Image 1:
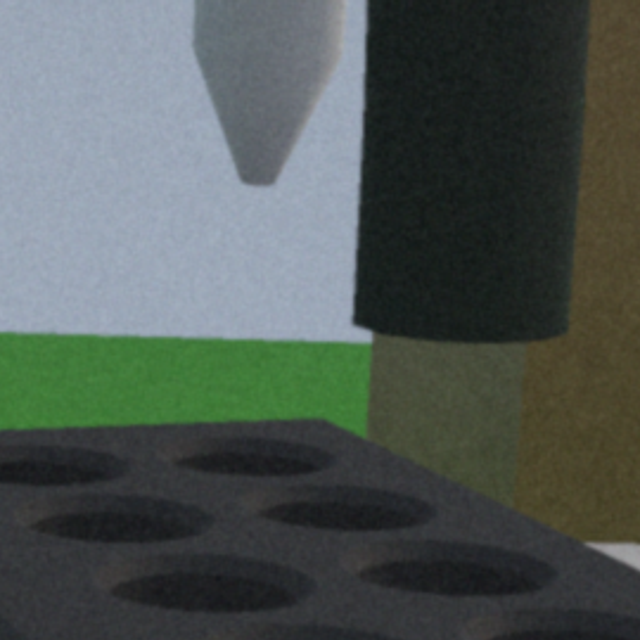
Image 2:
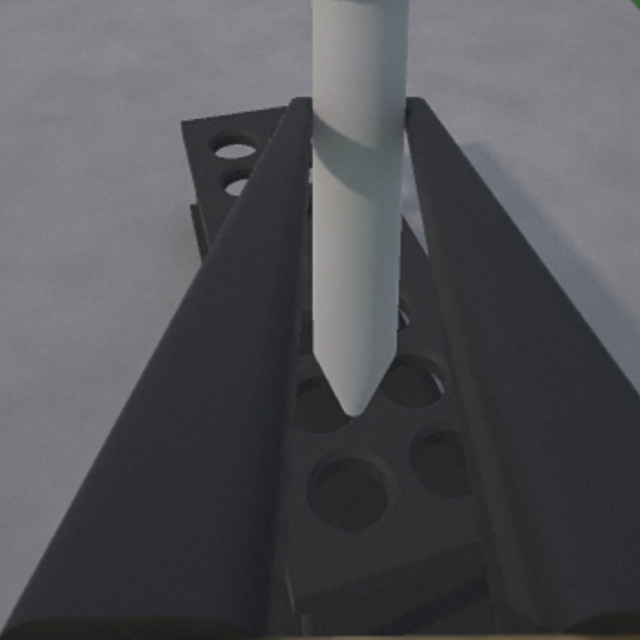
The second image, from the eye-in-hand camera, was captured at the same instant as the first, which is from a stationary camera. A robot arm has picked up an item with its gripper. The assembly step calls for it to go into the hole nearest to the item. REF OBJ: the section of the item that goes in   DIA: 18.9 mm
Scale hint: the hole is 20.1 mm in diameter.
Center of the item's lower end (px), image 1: [258, 180]
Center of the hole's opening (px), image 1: [246, 456]
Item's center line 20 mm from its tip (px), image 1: [269, 26]
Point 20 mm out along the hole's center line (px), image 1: [254, 304]
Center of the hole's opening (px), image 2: [351, 487]
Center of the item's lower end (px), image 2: [353, 408]
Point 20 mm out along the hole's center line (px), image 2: [352, 438]
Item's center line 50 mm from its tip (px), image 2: [357, 215]
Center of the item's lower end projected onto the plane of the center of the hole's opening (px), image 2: [351, 501]
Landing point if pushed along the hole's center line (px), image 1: [244, 450]

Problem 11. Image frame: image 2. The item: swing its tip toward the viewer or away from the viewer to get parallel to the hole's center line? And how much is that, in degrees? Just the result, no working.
Away, 11°

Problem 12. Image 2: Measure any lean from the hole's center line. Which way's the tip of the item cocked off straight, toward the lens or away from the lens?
Toward

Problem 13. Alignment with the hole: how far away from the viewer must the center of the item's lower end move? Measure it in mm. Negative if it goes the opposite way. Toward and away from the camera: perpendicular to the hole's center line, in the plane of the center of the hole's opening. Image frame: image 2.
+4

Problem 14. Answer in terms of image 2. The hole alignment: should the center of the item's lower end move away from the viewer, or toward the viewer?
Away
